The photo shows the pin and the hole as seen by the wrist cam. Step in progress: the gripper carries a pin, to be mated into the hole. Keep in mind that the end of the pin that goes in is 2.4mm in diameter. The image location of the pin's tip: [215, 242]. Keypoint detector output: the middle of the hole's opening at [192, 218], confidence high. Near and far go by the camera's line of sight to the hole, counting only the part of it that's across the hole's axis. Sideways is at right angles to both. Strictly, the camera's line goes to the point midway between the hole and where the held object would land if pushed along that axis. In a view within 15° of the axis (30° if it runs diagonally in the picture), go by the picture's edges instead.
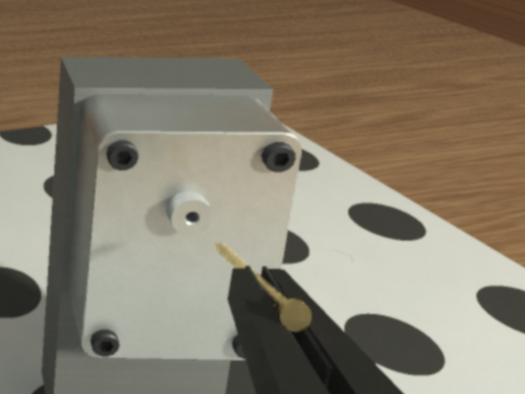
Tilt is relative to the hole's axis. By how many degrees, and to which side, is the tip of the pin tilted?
8° to the left
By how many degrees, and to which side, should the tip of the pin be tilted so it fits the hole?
8° to the right
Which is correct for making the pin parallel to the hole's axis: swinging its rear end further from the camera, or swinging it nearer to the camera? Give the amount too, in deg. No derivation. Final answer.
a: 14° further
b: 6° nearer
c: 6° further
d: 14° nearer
a
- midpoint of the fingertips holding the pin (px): [252, 280]
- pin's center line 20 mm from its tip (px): [254, 278]
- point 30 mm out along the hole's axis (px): [245, 308]
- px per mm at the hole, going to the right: 4.5
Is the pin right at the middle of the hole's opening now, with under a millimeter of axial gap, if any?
no
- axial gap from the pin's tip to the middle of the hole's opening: 0.84 cm
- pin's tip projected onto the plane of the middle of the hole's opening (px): [201, 220]
